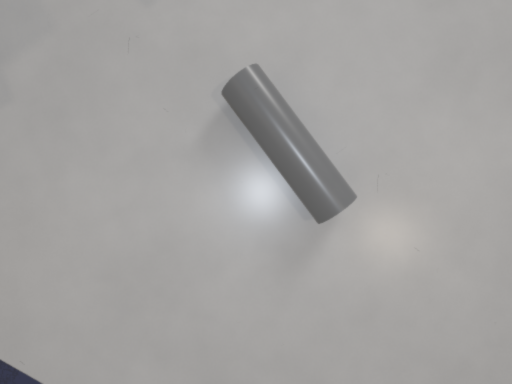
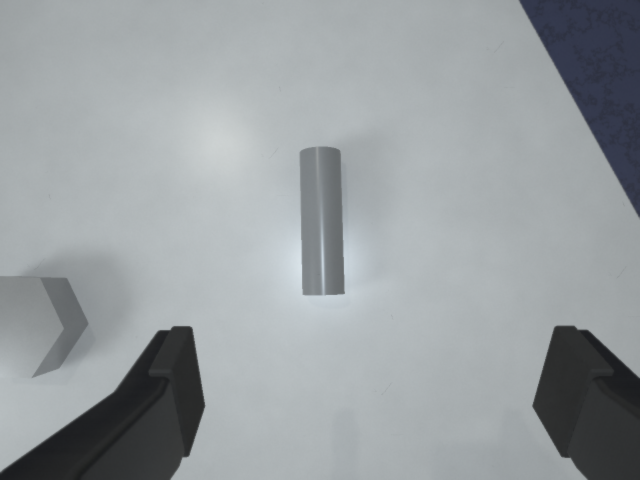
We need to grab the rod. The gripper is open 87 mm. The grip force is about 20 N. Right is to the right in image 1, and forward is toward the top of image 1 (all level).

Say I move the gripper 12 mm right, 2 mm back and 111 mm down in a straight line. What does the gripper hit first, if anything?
Nothing
